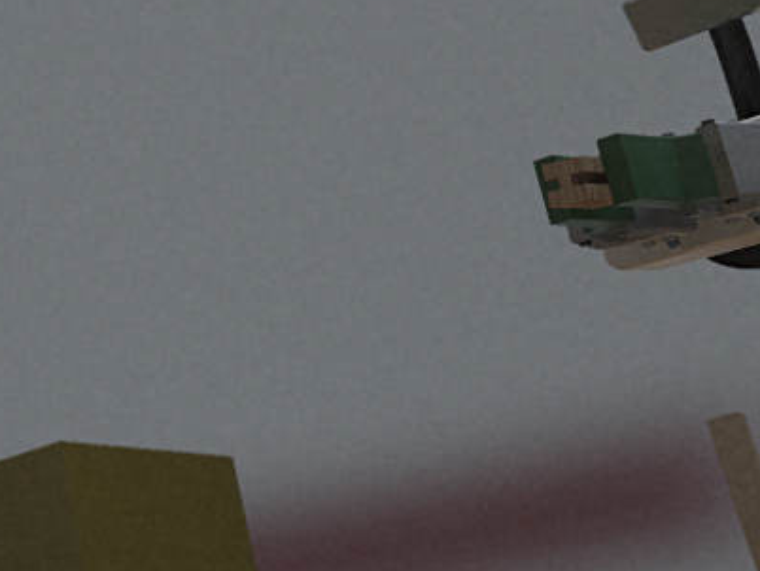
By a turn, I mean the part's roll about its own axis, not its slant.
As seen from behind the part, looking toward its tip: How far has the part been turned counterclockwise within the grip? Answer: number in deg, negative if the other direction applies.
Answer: 5
